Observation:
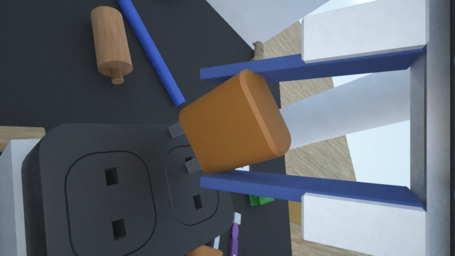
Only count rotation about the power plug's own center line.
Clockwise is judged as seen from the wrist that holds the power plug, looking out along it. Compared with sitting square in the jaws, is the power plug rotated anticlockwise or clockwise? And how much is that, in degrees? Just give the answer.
18° anticlockwise
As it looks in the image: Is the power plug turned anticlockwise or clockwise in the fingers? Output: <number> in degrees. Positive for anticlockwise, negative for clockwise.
18
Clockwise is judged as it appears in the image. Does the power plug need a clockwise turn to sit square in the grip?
yes
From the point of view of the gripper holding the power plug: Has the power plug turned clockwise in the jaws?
no
